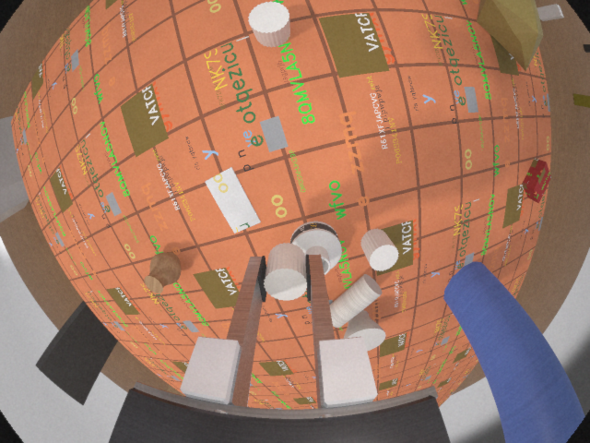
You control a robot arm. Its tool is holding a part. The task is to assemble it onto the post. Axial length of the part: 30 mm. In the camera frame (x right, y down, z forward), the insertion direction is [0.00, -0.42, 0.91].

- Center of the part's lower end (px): [287, 258]
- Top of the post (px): [318, 267]
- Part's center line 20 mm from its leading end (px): [286, 275]
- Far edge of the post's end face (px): [318, 276]
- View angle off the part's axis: 35 deg
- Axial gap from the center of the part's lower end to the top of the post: 5 mm
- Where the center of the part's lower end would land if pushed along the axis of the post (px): [287, 255]
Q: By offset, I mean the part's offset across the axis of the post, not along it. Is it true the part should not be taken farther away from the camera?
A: No
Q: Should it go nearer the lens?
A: No
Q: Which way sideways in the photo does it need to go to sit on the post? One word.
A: right
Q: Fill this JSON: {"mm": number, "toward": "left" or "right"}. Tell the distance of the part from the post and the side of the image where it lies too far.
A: {"mm": 24, "toward": "left"}
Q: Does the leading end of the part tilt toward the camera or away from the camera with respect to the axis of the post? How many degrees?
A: 0 deg
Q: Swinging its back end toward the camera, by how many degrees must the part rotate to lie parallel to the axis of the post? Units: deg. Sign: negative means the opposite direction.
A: 0
